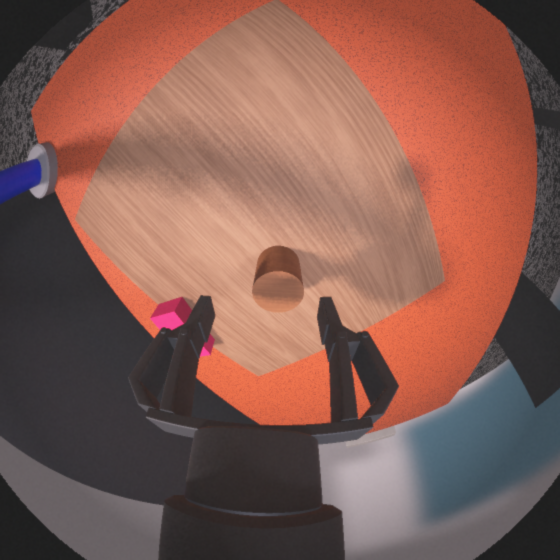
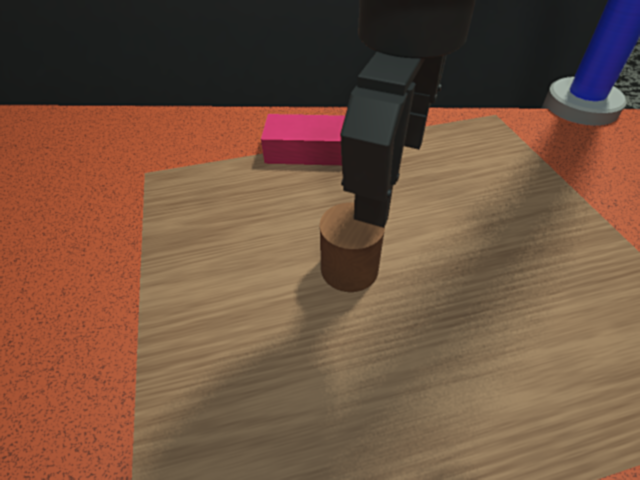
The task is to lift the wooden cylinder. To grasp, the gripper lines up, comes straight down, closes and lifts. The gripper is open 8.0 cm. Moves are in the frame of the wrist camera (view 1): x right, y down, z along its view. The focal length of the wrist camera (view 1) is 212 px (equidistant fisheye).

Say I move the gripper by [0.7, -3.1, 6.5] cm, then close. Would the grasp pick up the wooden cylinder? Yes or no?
Yes

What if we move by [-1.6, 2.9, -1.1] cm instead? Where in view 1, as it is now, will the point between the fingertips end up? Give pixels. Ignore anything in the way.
[242, 347]

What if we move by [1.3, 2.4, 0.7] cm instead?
[281, 335]

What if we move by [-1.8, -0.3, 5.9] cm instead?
[251, 297]

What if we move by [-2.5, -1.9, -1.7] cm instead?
[226, 282]

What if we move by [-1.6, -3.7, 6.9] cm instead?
[255, 264]

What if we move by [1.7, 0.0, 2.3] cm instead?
[286, 303]

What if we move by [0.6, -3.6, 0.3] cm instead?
[273, 259]

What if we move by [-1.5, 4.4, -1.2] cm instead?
[243, 367]
